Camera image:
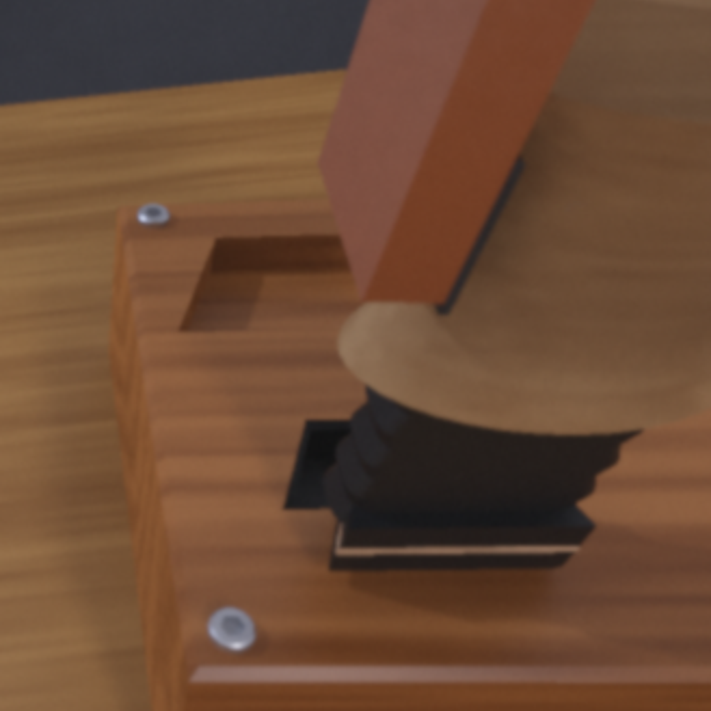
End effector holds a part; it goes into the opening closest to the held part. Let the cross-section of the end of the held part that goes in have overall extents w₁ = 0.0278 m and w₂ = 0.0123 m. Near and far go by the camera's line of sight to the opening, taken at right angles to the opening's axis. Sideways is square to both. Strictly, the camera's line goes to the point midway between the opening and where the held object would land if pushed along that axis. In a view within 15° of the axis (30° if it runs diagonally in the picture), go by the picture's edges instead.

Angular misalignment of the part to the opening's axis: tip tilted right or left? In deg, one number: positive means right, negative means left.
-5
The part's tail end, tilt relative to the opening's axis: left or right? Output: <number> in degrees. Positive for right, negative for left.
5
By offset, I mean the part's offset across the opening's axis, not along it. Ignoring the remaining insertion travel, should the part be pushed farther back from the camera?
Yes.
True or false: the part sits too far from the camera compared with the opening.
False
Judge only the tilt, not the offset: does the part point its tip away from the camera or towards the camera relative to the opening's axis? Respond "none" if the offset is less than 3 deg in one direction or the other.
away
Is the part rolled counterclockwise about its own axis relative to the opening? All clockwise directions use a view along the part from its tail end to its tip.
yes
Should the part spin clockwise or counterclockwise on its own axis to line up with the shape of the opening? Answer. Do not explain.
clockwise
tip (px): (426, 527)
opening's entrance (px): (395, 461)
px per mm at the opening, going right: 8.3
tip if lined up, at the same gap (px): (398, 453)
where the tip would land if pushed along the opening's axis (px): (422, 536)
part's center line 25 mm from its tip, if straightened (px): (482, 386)
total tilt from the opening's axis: 7 deg
